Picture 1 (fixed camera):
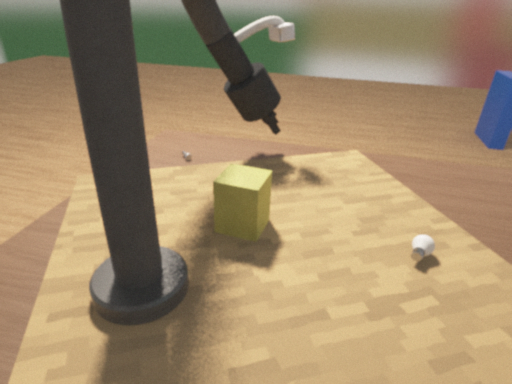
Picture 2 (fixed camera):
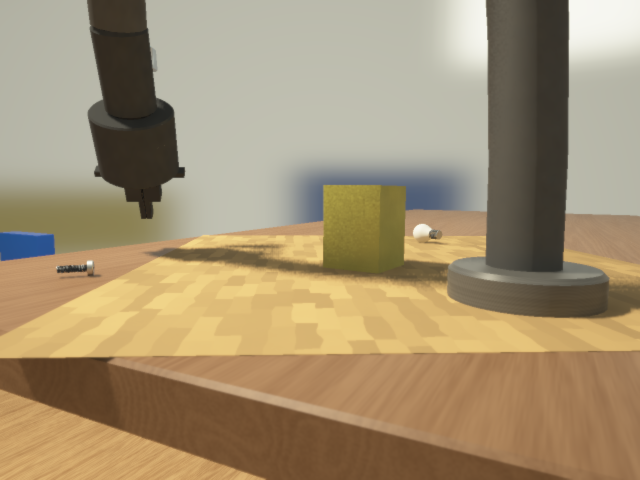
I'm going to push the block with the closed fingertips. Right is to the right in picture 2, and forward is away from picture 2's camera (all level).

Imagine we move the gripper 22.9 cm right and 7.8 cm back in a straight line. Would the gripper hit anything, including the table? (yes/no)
yes
